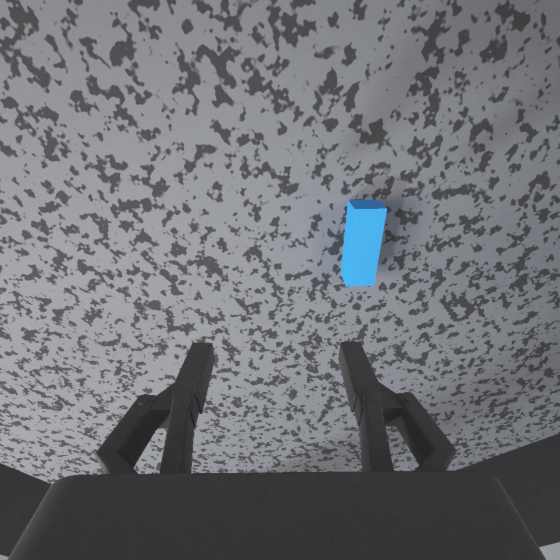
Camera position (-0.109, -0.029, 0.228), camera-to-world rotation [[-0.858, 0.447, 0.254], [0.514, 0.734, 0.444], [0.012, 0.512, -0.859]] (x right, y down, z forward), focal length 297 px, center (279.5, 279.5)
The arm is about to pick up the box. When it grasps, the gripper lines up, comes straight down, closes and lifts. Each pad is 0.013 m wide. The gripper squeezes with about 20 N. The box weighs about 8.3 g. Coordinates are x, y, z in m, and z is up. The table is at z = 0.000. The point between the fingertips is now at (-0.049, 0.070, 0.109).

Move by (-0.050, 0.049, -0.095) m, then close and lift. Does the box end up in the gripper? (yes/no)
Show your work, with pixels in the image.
Open fingertips: (316, 283) and (396, 283)
Their height above the table: 0.014 m
Way in: clear.
The fingers overlap it by 0.009 m from their tips.
Width at the pads: 0.022 m
Once gripped, the pads press on it head-on.
Weight: about 8.3 g
Center of mass: (361, 244), 0.031 m horizontally from the middle of where it's gripped
The pads can hold that.
Answer: yes

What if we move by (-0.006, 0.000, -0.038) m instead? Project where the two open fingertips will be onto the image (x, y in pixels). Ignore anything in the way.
(232, 305) and (337, 304)

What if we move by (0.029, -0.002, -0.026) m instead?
(183, 337) and (289, 337)
